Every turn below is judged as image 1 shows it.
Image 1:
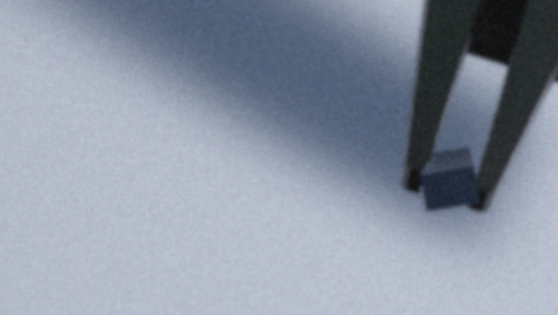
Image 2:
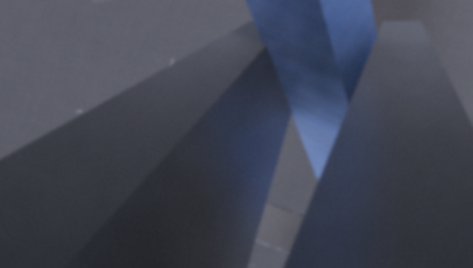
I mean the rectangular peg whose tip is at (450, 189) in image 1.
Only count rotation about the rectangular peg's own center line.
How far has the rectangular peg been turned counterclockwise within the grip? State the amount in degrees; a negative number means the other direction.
26
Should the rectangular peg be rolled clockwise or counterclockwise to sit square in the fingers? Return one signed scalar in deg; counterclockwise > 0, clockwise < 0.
-26
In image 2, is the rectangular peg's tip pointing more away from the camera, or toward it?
away
